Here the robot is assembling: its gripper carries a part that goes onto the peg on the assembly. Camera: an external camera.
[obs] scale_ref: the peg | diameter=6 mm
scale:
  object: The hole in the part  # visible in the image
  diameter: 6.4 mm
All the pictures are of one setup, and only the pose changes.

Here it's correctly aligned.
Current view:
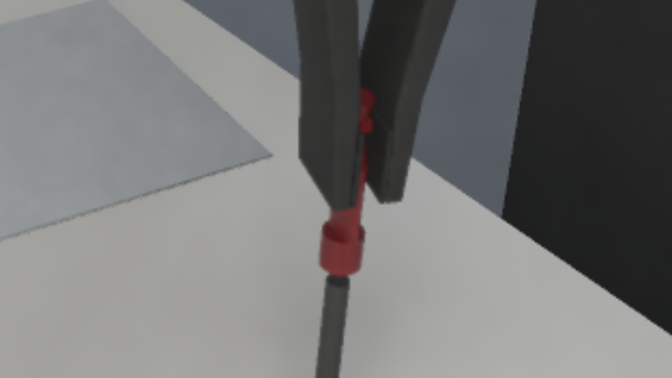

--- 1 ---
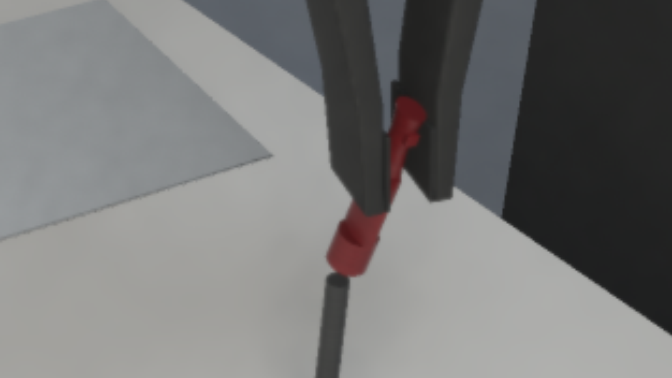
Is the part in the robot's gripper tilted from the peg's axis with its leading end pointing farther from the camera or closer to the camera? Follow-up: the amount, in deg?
2° farther

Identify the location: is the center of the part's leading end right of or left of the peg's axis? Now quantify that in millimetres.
1.5 mm right

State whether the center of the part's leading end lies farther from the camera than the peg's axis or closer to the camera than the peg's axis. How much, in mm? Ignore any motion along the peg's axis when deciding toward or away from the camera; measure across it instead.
0.0 mm

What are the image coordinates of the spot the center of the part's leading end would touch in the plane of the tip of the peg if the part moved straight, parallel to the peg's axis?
[344, 280]

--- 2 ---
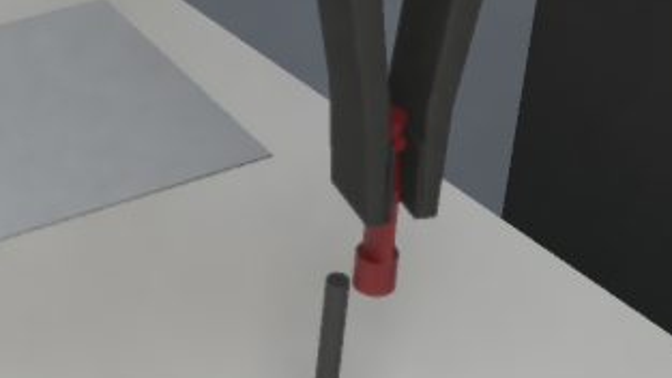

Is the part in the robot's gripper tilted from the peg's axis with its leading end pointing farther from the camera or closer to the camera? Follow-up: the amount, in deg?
2° closer

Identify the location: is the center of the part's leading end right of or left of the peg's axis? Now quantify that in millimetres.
8.7 mm right

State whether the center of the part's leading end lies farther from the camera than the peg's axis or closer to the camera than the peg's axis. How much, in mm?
0.8 mm closer

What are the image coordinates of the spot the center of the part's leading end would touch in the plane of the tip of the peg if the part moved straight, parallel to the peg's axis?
[373, 286]

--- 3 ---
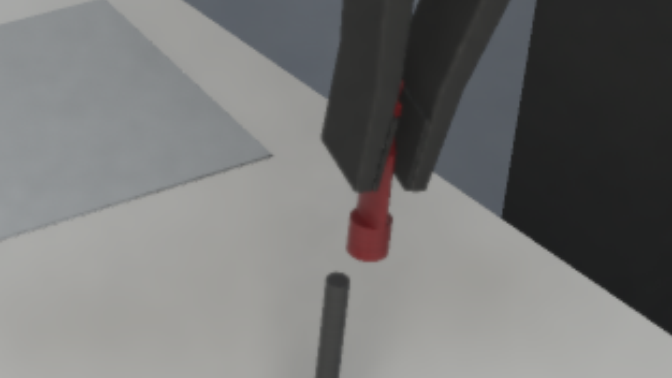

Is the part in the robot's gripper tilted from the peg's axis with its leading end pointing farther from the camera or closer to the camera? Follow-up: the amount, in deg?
3° closer

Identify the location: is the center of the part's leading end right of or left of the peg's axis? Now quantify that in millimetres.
6.2 mm right

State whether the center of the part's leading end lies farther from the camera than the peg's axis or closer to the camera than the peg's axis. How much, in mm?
9.7 mm farther

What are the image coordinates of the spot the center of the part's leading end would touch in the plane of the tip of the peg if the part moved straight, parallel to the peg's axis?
[366, 259]

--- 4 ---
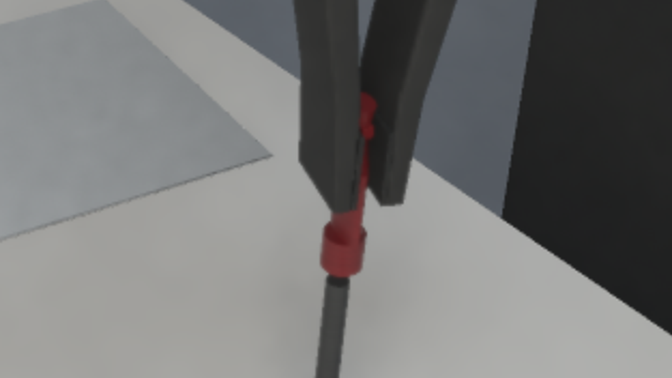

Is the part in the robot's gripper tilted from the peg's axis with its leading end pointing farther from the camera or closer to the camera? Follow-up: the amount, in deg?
2° farther

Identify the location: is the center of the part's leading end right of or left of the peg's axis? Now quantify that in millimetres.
0.3 mm right

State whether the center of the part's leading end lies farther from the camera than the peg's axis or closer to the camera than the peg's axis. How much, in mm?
1.3 mm farther

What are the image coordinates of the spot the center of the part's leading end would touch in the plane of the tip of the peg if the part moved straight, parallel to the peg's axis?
[339, 276]

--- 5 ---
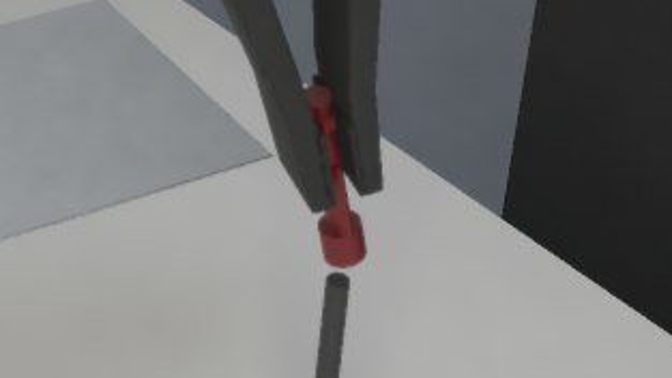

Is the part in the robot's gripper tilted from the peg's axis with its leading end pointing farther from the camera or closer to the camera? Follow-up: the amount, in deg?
6° farther

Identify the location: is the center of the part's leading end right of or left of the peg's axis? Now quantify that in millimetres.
1.0 mm right

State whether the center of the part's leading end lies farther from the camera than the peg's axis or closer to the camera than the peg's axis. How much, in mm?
2.5 mm closer

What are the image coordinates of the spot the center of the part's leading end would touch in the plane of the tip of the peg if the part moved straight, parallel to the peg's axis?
[341, 286]

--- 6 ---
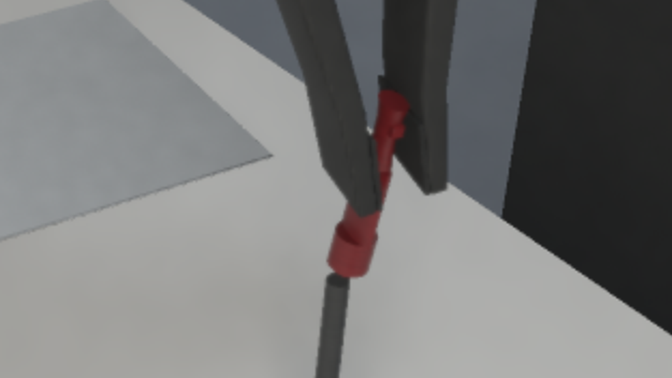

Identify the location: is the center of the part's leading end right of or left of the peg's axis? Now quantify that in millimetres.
1.9 mm right

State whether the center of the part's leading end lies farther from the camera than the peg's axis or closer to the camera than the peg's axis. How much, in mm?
0.4 mm closer

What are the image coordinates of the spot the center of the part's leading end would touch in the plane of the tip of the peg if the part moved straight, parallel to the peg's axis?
[345, 281]

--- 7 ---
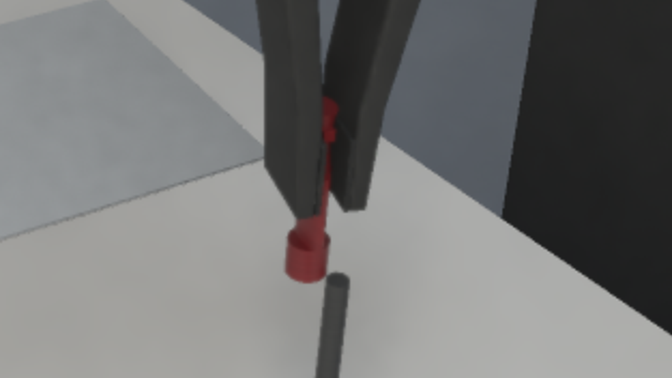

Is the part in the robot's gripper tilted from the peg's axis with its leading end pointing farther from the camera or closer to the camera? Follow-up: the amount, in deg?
0°

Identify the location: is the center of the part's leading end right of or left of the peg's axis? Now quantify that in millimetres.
8.1 mm left

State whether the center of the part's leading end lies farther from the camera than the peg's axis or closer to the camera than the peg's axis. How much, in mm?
1.8 mm farther

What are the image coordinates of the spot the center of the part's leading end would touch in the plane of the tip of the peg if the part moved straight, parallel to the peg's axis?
[305, 271]
